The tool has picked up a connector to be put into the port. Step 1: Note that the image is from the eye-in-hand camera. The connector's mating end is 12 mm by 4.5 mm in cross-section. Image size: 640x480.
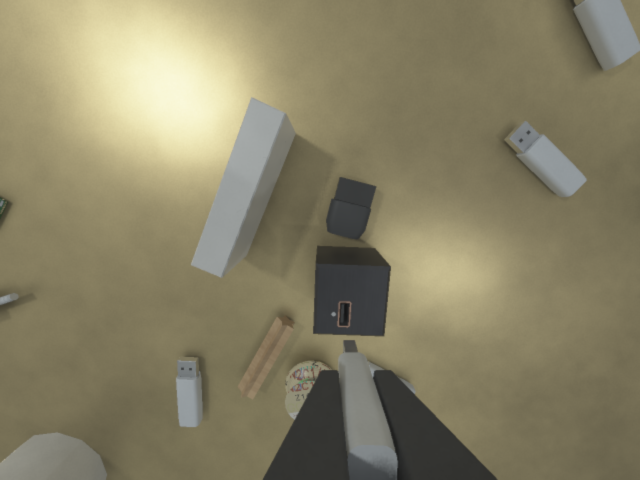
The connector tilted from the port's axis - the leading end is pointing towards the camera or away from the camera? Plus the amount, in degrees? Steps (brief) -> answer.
Leading end at [349, 356]
30 mm back along its center line: [359, 411]
If it were straight, that would be at [361, 432]
The difference has a component of 18.6 px towards the camera
At about 3.33 px/mm, that's 18.6 / 3.33 = 5.6 mm
Its tail end leans asin(5.6 / 30) = 11° that way, so its leading end points away from the camera
Final answer: Away, 11 deg

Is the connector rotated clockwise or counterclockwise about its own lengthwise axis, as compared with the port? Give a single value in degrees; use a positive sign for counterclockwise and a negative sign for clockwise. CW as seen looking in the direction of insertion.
2
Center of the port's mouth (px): [344, 314]

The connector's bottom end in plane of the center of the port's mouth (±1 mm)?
No
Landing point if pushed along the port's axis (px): [342, 314]
